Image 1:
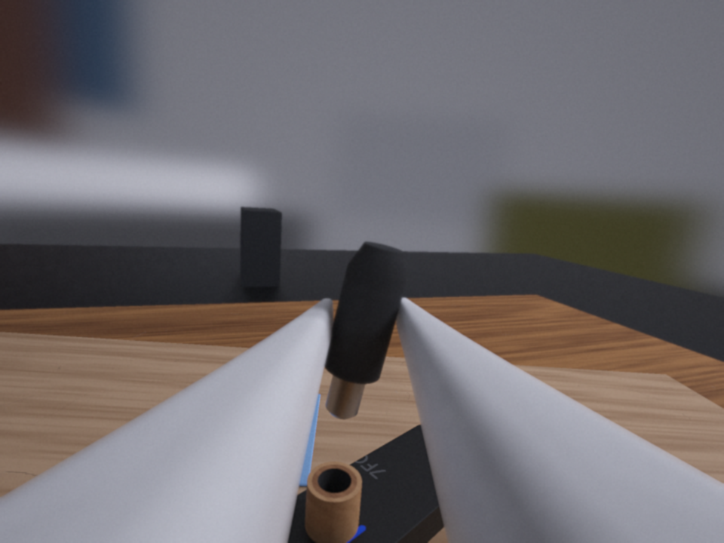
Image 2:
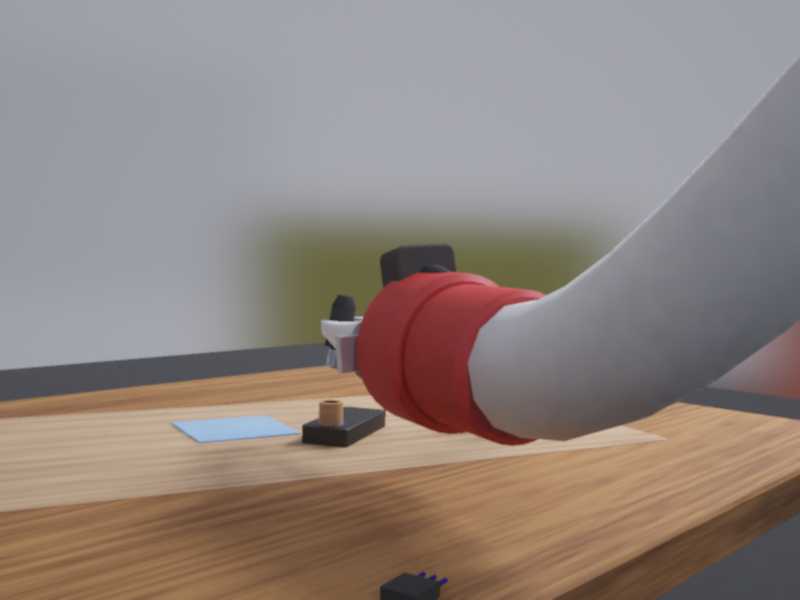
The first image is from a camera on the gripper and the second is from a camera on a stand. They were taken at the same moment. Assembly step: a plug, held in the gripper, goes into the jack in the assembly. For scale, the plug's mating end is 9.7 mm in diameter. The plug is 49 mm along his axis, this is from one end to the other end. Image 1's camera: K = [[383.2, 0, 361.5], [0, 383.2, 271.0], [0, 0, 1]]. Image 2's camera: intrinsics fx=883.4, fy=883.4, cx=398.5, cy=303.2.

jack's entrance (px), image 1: (334, 480)
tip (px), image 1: (340, 412)
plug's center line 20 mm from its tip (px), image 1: (357, 349)
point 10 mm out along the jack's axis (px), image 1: (336, 451)
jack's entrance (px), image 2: (331, 401)
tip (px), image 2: (332, 368)
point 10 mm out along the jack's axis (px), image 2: (331, 387)
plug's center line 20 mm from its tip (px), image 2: (338, 338)
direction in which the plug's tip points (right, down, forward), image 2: [-0.18, 0.98, -0.02]
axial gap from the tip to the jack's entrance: 23.2 mm
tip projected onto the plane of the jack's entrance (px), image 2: (332, 401)
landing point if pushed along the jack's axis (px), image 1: (335, 481)
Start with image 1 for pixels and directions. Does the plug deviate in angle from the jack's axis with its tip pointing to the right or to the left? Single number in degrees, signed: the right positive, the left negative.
-10
